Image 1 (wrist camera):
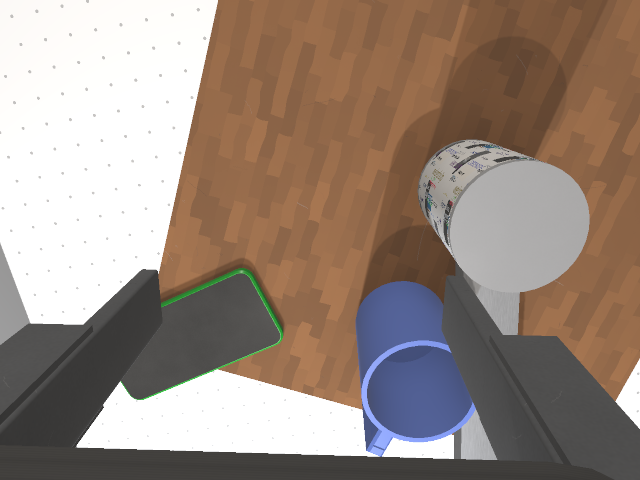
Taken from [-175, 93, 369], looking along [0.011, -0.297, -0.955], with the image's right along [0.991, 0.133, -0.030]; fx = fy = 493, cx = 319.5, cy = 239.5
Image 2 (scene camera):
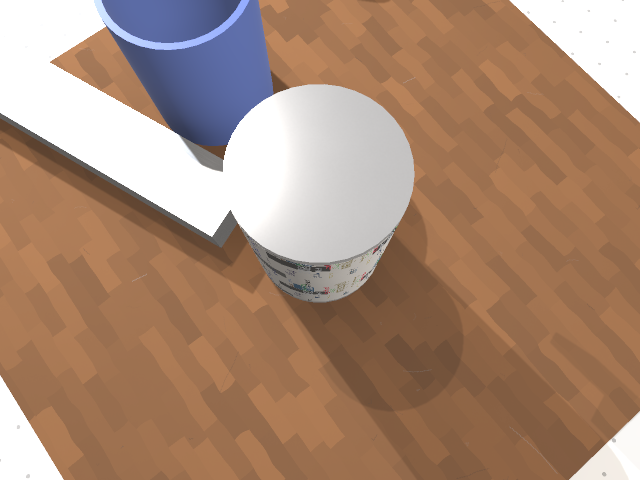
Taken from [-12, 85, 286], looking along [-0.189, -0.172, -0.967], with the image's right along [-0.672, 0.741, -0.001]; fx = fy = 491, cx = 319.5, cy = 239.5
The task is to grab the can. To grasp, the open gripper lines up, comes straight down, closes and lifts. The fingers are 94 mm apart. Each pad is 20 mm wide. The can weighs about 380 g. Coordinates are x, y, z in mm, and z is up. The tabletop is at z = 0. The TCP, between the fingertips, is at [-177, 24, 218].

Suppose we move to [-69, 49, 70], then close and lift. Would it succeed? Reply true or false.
true
